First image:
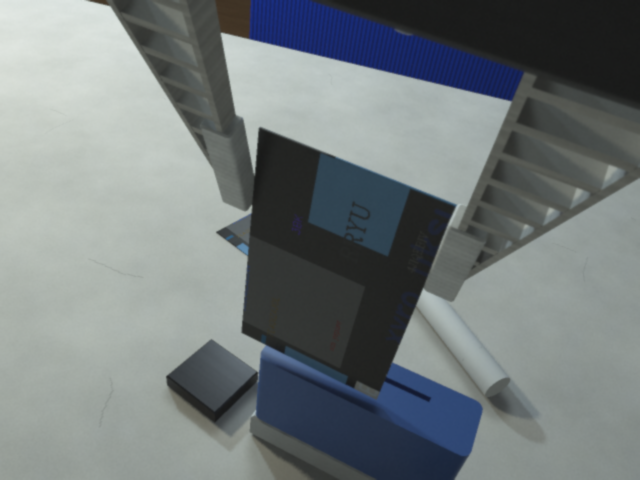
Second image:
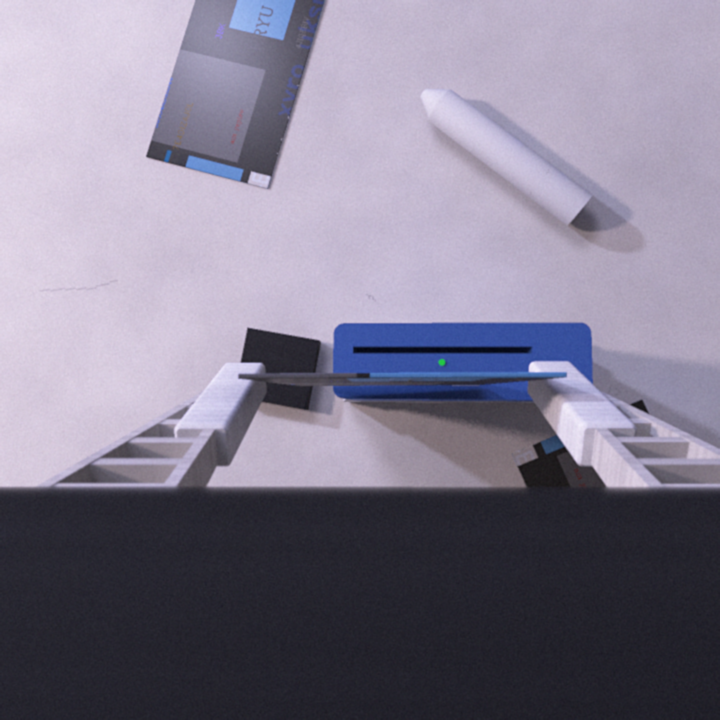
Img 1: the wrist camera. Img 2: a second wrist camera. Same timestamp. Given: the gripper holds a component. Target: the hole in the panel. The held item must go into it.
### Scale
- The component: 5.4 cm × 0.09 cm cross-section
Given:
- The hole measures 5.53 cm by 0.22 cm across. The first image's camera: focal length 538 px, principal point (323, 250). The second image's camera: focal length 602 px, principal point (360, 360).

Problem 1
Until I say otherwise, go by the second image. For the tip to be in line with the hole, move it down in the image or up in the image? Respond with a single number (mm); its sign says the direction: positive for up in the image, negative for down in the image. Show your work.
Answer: Tip at (389, 384), hole at (441, 349)
Gap along the axis ≈ 2.6 mm
Pushed straight in, it lands at (390, 384)
Its miss has a component of 34.4 px down in the image
Scale that way ≈ 3.21 px/mm
Offset = 34.4 / 3.21 = 10.7 mm
Answer: 10.7
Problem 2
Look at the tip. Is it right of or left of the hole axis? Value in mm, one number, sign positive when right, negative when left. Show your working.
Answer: Tip at (389, 384), hole at (441, 349)
Gap along the axis ≈ 2.6 mm
Pushed straight in, it lands at (390, 384)
Its miss has a component of 52.1 px left
Scale that way ≈ 3.23 px/mm
Offset = 52.1 / 3.23 = 16.1 mm
Answer: -16.1
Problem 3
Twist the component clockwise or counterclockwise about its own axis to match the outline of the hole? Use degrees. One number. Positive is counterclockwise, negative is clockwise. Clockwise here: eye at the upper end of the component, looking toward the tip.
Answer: -1
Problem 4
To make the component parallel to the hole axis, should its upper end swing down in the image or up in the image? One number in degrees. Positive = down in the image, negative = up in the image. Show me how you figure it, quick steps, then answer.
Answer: Tip at (389, 384)
50 mm back along its center line: (394, 380)
If it were straight, that would be at (385, 375)
The difference has a component of 5.1 px down in the image
At about 4.46 px/mm, that's 5.1 / 4.46 = 1.1 mm
Its upper end leans asin(1.1 / 50) = 1° that way, so its tip points up in the image
Answer: -1
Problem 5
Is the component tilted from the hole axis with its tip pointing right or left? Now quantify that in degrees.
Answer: 2° left
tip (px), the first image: (307, 364)
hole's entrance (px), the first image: (358, 366)
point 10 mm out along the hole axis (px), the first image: (363, 349)
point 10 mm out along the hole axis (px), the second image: (444, 346)
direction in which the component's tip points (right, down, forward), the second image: [0.03, 0.06, 1.00]
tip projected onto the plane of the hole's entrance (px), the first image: (306, 369)
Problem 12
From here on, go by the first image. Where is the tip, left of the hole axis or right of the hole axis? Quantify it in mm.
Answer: 18.2 mm left
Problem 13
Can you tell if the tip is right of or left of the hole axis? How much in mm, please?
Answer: 18.2 mm left
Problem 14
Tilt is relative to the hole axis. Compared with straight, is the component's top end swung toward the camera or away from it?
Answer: The top end is swung toward the camera.
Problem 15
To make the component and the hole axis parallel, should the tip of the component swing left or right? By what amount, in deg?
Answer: 2° right
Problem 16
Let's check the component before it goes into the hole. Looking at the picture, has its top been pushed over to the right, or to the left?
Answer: Right
